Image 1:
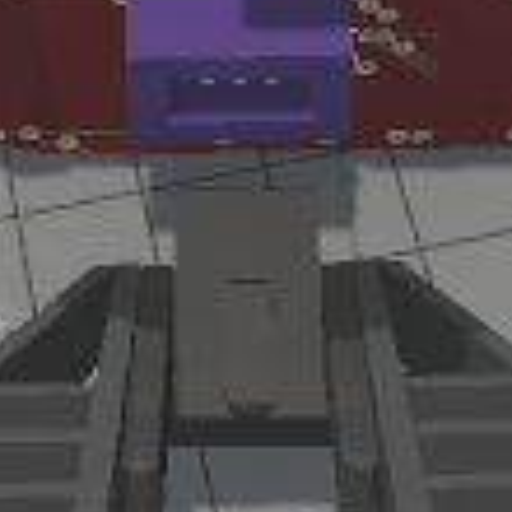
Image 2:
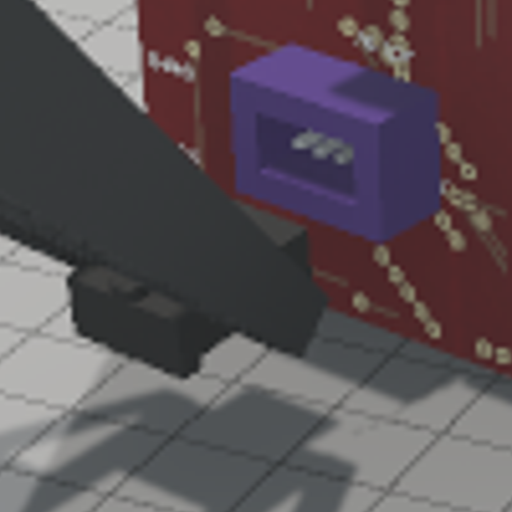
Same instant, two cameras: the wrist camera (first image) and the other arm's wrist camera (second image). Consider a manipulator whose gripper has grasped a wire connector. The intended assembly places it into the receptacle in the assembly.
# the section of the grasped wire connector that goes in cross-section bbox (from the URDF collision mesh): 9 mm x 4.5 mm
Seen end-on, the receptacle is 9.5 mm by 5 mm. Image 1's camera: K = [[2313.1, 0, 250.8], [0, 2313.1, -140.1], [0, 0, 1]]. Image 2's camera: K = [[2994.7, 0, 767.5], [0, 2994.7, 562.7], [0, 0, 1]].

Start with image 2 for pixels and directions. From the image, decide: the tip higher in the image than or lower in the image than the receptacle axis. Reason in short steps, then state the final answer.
Tip at [265, 234], receptacle at [305, 158]
Gap along the axis ≈ 5.0 mm
Pushed straight in, it lands at [310, 209]
Its miss has a component of 47.1 px down in the image
Scale that way ≈ 13.54 px/mm
Offset = 47.1 / 13.54 = 3.5 mm
=> lower

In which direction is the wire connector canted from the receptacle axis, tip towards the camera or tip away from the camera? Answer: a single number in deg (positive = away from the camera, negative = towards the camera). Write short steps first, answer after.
If it were straight, the wire connector would be seen about 49° from end-on
It's seen about 52° from end-on
Its tail end leans 52 - 49 = 3° away from the camera, so its tip points towards the camera
=> -3

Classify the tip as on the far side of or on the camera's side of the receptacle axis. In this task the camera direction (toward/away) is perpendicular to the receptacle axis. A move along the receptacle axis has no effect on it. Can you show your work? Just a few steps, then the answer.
Image 2: tip at [265, 234], receptacle at [305, 158]
Image 1: tip at [245, 202], receptacle at [240, 100]
Let g be the gap along the axis, d the offset away from image 2's camera, and s the offset downward in image 2
s ≈ 3.5 mm
In image 2 it looks 5.2 mm out along the axis: 0.74 g + 0.67 d - 0.01 s = 5.2
In image 1 it looks 0.2 mm across the axis (right is positive): -0.8 d + 0.6 s = 0.2
Solving: g = 4.9 mm, d = 2.4 mm
=> far side
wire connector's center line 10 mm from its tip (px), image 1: [248, 350]
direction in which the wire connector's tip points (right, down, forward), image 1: [-0.02, -0.82, 0.57]
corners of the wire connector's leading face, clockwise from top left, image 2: [217, 190], [310, 226], [315, 278], [223, 241]
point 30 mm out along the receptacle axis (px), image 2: [14, 314]
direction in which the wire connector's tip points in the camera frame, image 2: [0.55, -0.51, 0.66]
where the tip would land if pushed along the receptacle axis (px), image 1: [244, 135]

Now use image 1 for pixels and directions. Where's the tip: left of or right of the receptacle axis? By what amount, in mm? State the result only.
0.2 mm right
